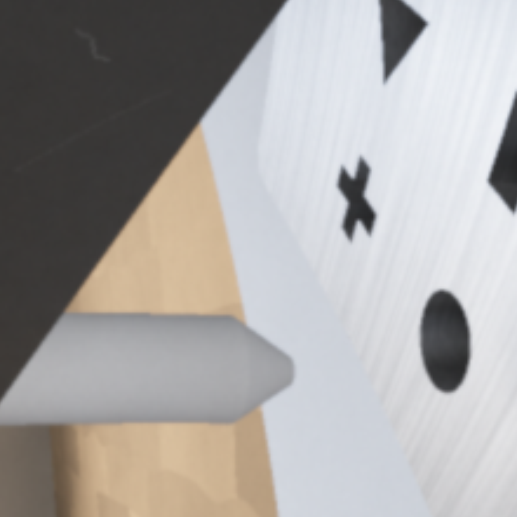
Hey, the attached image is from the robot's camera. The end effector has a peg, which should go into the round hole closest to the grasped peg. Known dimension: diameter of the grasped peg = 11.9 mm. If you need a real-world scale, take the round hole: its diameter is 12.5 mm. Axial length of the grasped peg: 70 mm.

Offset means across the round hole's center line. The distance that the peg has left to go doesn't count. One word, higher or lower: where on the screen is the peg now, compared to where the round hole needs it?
lower
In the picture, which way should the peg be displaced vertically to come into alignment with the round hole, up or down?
Up
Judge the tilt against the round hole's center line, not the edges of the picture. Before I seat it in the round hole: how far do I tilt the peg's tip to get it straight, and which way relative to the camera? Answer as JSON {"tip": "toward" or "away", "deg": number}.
{"tip": "toward", "deg": 1.8}
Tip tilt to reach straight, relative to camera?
1.8° toward the camera.
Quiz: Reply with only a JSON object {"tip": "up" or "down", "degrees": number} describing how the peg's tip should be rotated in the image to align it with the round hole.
{"tip": "up", "degrees": 3.6}
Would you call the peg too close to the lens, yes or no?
Yes
